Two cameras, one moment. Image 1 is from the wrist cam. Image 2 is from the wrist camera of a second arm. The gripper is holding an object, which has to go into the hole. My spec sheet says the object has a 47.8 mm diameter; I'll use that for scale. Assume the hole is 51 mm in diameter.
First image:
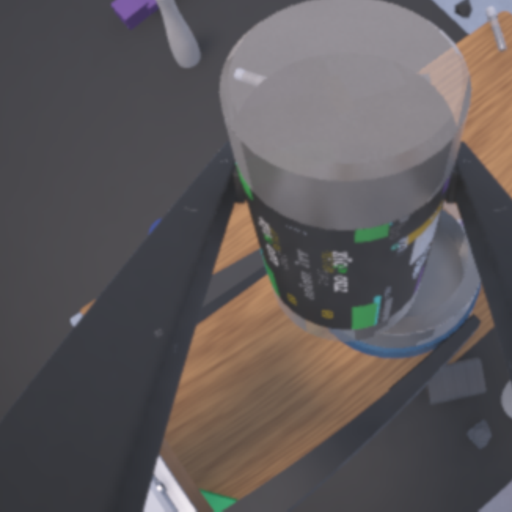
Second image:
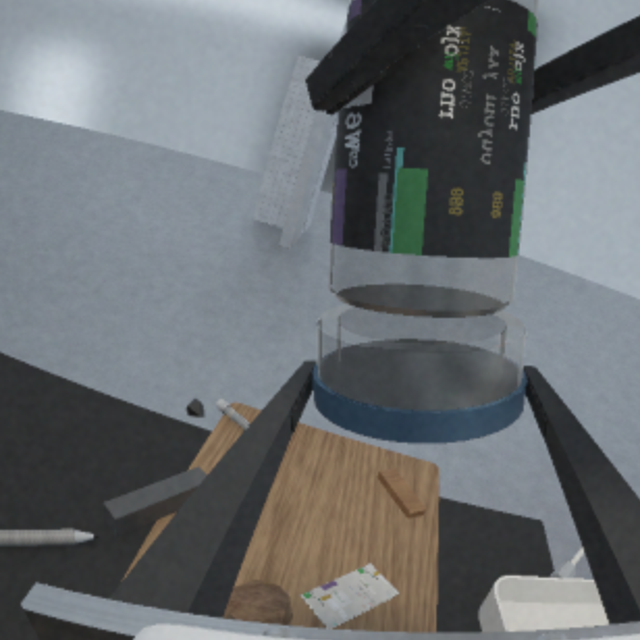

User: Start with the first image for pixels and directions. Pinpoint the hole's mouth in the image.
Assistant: (396, 250)
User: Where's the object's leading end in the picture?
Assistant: (345, 273)
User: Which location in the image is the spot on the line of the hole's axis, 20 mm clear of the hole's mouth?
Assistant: (399, 222)
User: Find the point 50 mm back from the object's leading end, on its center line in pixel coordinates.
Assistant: (345, 190)
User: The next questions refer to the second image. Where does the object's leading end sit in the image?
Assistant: (420, 298)
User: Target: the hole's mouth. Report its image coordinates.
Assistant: (422, 319)
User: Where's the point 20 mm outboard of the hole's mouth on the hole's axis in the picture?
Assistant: (424, 253)
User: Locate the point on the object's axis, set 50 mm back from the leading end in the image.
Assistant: (435, 104)
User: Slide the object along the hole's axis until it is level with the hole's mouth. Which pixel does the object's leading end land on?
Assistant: (419, 340)
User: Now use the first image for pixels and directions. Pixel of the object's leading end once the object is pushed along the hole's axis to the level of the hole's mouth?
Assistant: (346, 286)
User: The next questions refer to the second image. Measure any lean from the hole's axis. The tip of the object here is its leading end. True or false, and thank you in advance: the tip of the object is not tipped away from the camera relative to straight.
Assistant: True
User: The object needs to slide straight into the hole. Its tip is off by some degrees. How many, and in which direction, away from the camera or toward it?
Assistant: 2 degrees, toward the camera.
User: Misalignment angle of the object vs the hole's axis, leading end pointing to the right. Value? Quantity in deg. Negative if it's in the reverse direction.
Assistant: -2
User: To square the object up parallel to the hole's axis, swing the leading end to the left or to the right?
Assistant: Right
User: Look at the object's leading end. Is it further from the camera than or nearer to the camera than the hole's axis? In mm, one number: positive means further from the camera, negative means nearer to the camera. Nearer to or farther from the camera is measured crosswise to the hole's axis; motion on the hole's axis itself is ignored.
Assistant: -22.2
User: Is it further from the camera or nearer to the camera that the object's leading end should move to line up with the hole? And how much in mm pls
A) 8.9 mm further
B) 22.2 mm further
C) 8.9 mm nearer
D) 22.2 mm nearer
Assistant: B
